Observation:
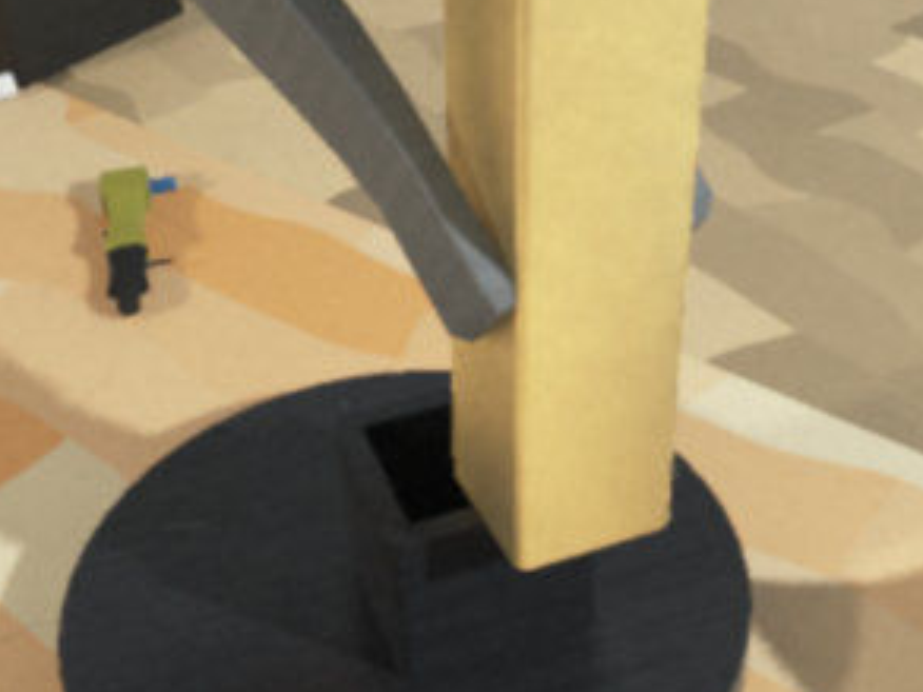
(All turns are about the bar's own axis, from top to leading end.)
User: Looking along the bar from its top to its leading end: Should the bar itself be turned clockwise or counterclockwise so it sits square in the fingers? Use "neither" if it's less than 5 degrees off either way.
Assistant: Counterclockwise
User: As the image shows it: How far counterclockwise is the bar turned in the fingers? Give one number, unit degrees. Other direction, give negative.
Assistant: -10.6
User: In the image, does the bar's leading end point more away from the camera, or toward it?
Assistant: Away
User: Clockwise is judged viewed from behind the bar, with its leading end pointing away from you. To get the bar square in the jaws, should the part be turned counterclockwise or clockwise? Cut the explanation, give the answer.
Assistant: Counterclockwise
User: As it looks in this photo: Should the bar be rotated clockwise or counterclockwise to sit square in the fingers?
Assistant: Counterclockwise
